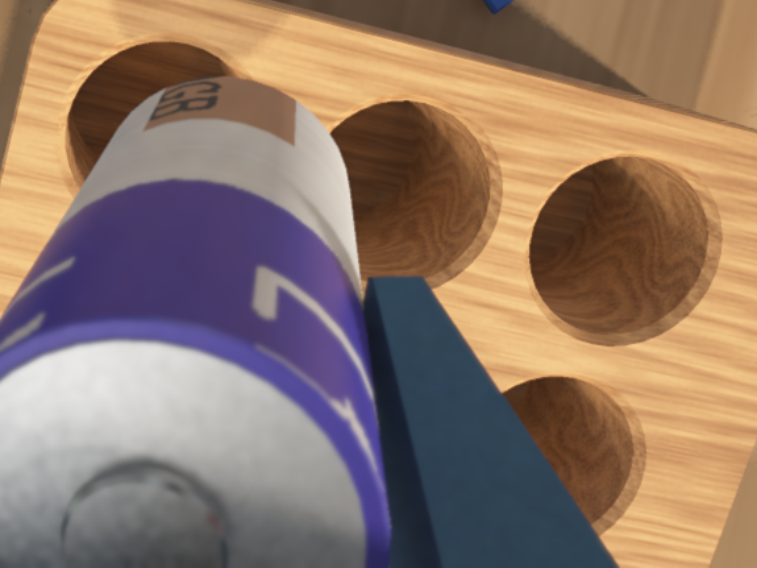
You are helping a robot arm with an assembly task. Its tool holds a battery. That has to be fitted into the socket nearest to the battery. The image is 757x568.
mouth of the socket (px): (164, 140)
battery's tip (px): (222, 196)
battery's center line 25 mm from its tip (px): (196, 312)
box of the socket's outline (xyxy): [65, 42, 261, 235]
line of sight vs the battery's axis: 22 degrees
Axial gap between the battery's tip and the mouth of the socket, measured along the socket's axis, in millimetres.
Can't tell exactly from nearly end-on: about 21 to 35 mm. A side view would help.
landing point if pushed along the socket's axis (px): (193, 137)
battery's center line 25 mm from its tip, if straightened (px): (265, 282)
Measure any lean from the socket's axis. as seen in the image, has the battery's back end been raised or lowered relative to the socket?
it's been lowered.
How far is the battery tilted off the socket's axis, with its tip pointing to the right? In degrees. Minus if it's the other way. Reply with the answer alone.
12
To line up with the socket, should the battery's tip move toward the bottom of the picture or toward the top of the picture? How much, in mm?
0 mm
